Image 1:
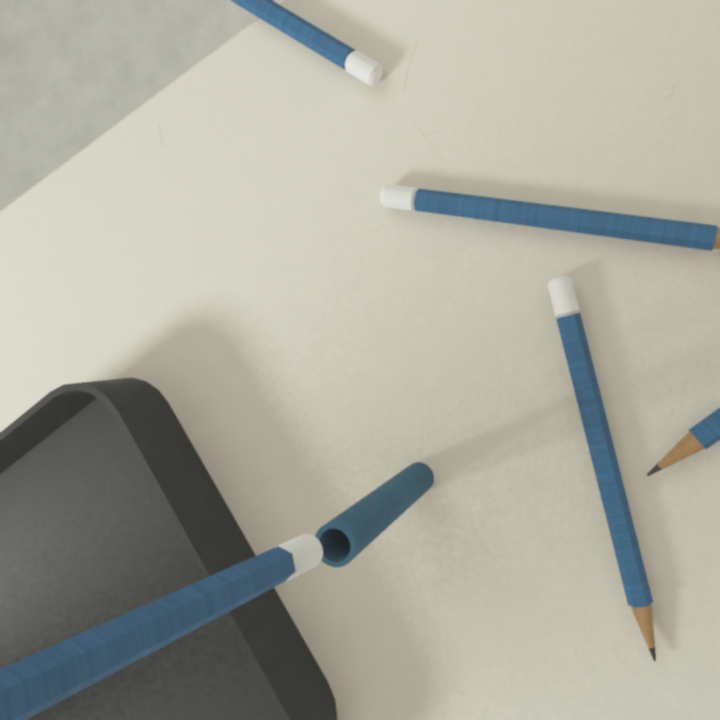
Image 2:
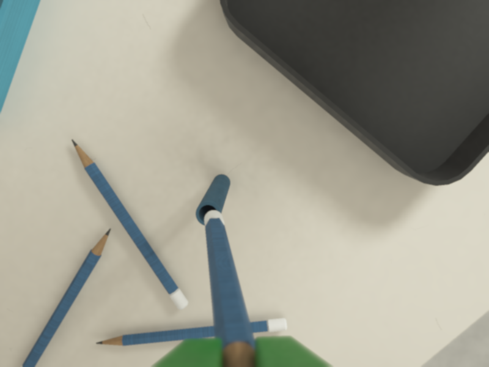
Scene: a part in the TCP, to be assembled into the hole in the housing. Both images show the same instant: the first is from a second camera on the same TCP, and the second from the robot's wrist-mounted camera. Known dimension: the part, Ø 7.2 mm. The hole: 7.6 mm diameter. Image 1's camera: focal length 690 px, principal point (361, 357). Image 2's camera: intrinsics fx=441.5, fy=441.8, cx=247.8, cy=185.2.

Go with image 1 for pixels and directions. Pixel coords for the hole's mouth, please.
(334, 545)
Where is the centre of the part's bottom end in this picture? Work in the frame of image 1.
(310, 549)
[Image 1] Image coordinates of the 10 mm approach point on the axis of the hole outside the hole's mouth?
(317, 558)
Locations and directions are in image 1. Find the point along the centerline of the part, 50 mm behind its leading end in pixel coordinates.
(143, 631)
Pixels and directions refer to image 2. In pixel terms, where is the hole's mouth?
(208, 214)
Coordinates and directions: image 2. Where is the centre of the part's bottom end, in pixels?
(213, 218)
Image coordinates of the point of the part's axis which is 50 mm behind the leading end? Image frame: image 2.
(221, 261)
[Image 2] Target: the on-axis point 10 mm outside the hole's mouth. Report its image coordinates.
(205, 220)
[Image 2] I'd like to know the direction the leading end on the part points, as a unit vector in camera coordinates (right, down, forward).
[-0.12, -0.16, 0.98]
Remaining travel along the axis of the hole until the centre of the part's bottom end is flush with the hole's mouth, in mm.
7.3 mm
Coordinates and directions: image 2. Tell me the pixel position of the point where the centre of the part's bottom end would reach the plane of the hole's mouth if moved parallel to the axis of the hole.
(215, 214)
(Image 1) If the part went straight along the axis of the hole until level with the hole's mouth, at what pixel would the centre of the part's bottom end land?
(323, 539)
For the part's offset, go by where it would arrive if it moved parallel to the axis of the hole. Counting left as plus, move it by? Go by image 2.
2.9 mm
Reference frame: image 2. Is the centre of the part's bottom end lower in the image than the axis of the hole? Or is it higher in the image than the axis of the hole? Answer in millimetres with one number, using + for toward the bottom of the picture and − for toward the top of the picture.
0.1
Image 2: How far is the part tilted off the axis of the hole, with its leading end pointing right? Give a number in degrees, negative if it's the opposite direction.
-8
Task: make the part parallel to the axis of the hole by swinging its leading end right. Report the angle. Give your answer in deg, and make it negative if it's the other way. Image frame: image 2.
8
